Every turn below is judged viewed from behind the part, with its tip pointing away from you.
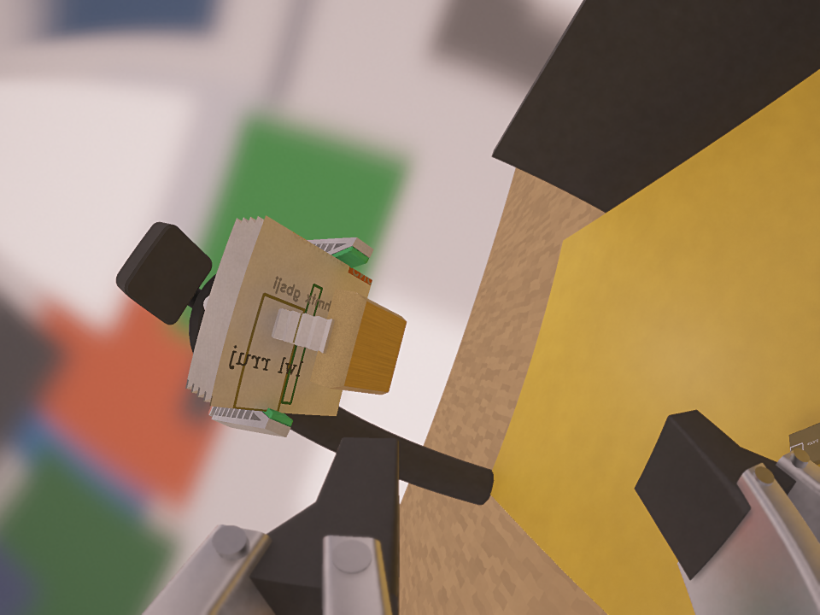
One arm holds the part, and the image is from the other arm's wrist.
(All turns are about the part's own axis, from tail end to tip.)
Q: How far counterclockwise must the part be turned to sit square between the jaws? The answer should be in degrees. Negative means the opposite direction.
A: 12
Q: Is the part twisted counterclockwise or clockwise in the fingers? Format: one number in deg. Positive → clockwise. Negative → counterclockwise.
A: 12
